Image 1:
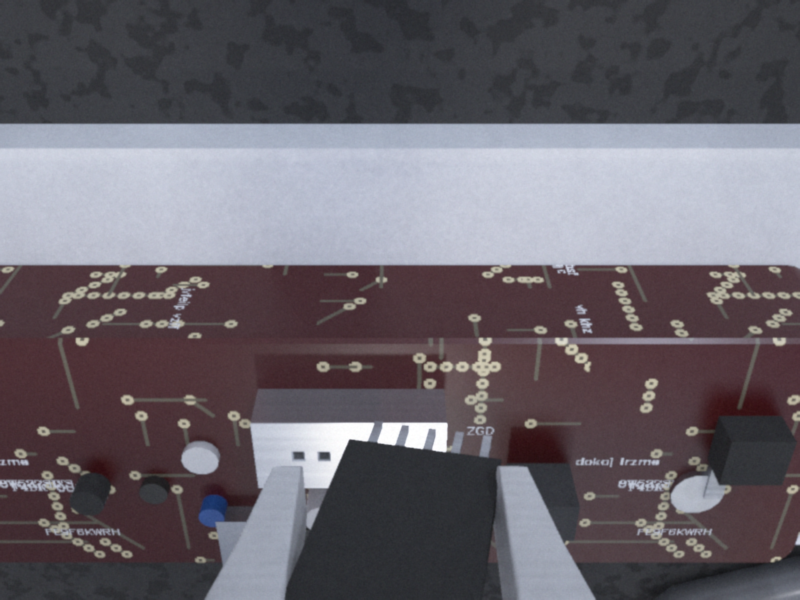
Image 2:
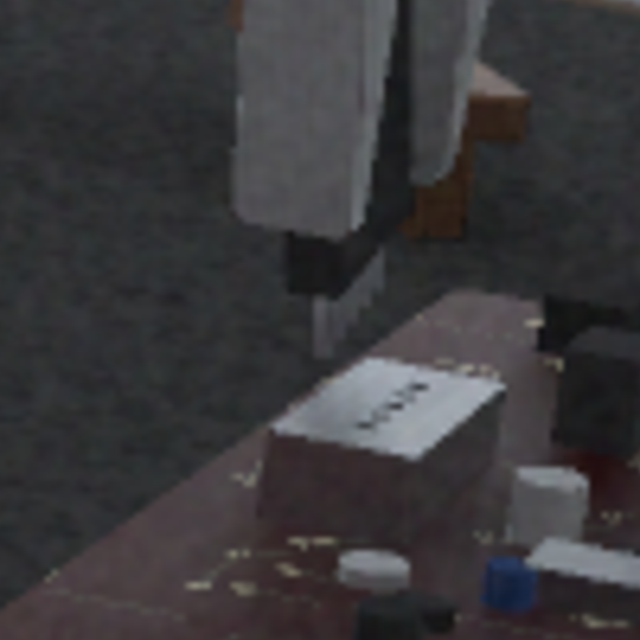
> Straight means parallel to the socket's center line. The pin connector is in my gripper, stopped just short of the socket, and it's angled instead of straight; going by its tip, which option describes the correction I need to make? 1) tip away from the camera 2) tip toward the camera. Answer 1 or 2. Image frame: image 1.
2
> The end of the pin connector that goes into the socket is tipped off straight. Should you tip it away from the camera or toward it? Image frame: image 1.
toward
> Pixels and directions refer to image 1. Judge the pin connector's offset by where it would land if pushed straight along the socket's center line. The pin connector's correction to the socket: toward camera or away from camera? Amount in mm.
Away from camera, 7.5 mm.
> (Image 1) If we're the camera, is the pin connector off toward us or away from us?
toward us
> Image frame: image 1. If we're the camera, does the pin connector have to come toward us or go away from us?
away from us
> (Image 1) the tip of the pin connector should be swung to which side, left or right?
left
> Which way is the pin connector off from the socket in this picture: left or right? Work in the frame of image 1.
right
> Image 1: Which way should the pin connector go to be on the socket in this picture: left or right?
left
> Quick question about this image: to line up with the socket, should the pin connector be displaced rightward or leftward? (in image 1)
It should be displaced leftward.
